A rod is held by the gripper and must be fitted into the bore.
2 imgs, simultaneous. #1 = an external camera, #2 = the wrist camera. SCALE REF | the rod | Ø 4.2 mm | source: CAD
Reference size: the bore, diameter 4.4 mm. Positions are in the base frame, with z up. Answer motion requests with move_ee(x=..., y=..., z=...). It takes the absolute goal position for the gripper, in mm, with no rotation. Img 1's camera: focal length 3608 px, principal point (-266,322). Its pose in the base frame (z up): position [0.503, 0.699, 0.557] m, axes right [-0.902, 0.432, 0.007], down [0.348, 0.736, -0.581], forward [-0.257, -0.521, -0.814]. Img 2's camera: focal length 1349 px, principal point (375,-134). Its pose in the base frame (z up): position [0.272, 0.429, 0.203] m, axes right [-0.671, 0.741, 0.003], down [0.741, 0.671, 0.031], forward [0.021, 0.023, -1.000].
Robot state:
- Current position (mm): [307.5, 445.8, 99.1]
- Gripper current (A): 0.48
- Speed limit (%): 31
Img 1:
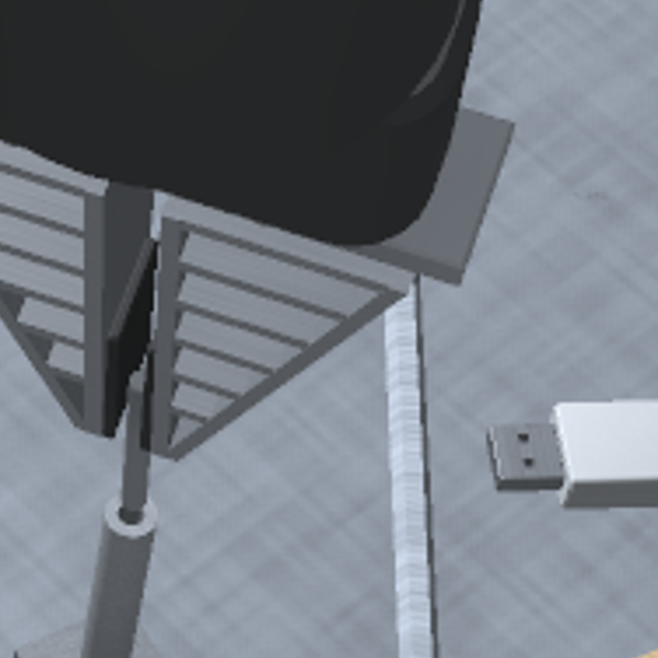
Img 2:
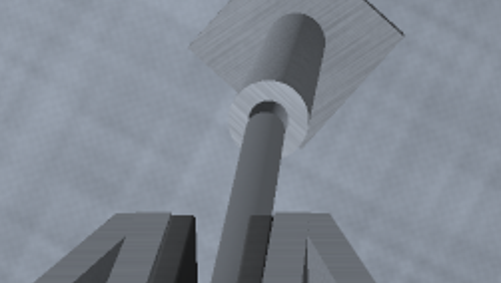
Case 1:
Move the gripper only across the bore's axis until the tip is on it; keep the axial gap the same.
move_ee(x=307.5, y=445.8, z=99.1)
